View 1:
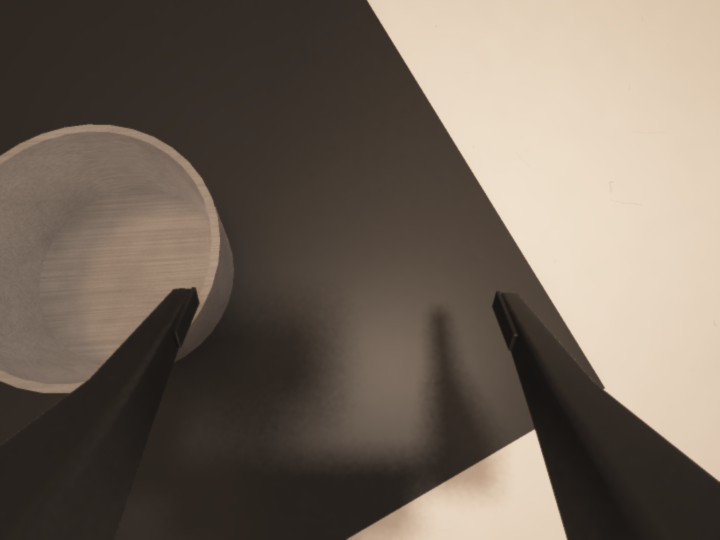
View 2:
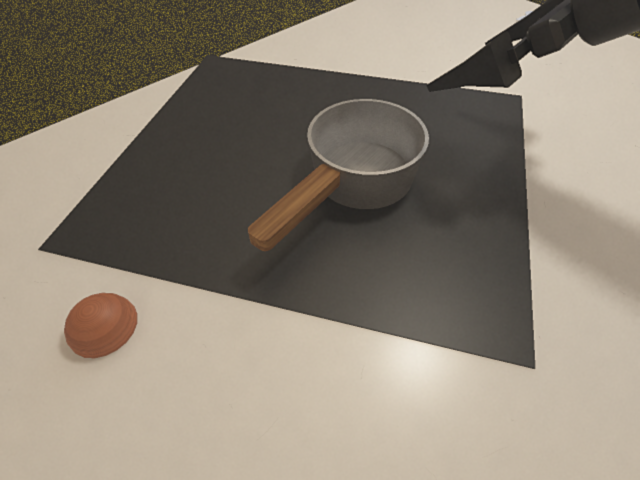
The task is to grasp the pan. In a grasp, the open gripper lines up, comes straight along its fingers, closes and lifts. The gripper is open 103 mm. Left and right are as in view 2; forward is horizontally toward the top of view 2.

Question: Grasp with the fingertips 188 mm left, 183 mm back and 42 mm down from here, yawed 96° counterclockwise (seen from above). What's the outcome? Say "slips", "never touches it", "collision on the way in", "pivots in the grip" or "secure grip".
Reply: pivots in the grip
